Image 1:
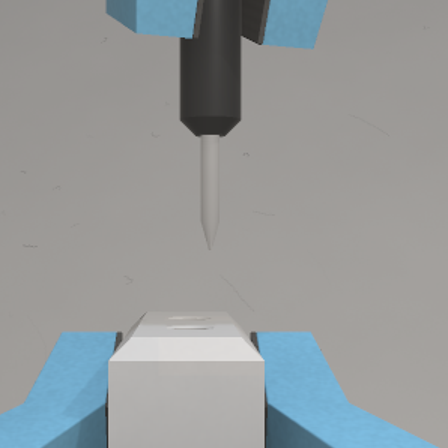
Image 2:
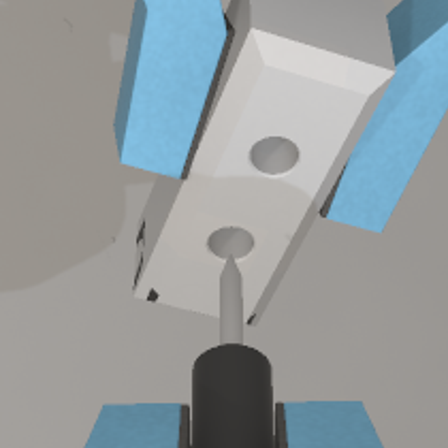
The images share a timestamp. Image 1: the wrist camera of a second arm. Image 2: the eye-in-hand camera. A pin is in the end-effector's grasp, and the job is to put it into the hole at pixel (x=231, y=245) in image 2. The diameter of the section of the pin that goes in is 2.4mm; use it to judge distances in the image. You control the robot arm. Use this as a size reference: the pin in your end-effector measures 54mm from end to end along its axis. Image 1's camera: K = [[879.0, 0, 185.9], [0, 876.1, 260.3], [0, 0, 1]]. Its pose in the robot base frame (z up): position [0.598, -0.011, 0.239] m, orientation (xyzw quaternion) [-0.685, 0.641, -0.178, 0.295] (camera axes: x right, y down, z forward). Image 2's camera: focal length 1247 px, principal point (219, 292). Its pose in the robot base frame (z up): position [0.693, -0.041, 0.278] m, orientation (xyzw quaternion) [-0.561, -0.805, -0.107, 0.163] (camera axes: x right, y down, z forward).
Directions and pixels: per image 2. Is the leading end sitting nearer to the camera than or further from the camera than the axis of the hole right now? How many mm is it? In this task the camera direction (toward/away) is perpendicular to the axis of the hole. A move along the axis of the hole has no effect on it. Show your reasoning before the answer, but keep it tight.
Image 2: leading end at (230, 255), hole at (231, 245)
Image 1: leading end at (210, 249), hole at (189, 318)
Let g be the gap along the axis, d the offset away from image 2's camera, and s the offset to the right in image 2
s ≈ -0.1 mm
In image 2 it looks 1.1 mm out along the axis: 0.68 g + 0.73 d = 1.1
In image 1 it looks 8.7 mm out along the axis: 1.0 g + 0.08 d - 0.03 s = 8.7
Solving: g = 9.3 mm, d = -7.1 mm
Answer: 7.1 mm nearer
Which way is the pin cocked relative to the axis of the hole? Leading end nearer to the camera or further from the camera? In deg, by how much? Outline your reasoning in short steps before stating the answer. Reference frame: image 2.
Leading end at (230, 255)
20 mm back along its center line: (232, 397)
If it were straight, that would be at (232, 398)
The difference has a component of 0.4 px nearer to the camera
At about 6.66 px/mm, that's 0.4 / 6.66 = 0.1 mm
Its back end leans asin(0.1 / 20) = 0° that way
Answer: 0°
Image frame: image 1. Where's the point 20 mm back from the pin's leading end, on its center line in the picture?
(210, 93)
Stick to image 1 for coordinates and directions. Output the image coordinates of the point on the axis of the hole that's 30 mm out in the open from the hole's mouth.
(189, 97)
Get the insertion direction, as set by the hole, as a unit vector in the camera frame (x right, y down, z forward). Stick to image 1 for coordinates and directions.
[0.00, 1.00, 0.02]
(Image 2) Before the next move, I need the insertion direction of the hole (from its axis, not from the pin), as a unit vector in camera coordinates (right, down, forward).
[0.00, -0.71, 0.70]
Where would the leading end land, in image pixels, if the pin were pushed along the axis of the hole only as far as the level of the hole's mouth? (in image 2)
(229, 198)
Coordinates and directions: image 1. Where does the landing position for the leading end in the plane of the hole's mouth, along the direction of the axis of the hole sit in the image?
(210, 322)
